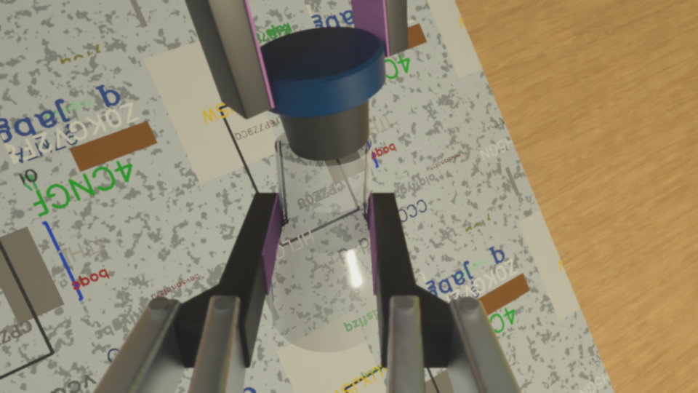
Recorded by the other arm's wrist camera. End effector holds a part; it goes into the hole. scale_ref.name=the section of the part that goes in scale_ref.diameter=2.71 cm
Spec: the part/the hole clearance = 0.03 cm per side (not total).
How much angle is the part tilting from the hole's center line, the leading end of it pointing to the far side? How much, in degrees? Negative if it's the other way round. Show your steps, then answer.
Leading end at [329, 137]
20 mm back along its center line: [318, 77]
If it were straight, that would be at [327, 74]
The difference has a component of 2.1 px to the near side
At about 1.2 px/mm, that's 2.1 / 1.2 = 1.8 mm
Its back end leans asin(1.8 / 20) = 5° that way, so its leading end points to the far side
So: 5

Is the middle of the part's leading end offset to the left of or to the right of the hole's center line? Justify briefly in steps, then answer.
Leading end at [329, 137], hole at [323, 142]
Gap along the axis ≈ 2.9 mm
Pushed straight in, it lands at [329, 146]
Its miss has a component of 6.1 px right
Scale that way ≈ 3.2 px/mm
Offset = 6.1 / 3.2 = 1.9 mm
So: right

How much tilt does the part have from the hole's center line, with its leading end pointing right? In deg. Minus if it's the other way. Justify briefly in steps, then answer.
Leading end at [329, 137]
20 mm back along its center line: [318, 77]
If it were straight, that would be at [327, 74]
The difference has a component of 9.1 px left
At about 3.52 px/mm, that's 9.1 / 3.52 = 2.6 mm
Its back end leans asin(2.6 / 20) = 7° that way, so its leading end points right
So: 7

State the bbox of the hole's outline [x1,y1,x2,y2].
[278, 124, 367, 164]

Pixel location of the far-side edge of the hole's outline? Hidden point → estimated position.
[322, 124]

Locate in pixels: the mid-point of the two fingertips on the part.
[318, 73]

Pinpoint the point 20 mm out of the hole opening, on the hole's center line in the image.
[321, 81]

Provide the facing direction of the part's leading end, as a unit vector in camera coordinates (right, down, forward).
[0.12, 0.78, 0.62]

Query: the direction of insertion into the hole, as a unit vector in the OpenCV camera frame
[0.00, 0.84, 0.54]
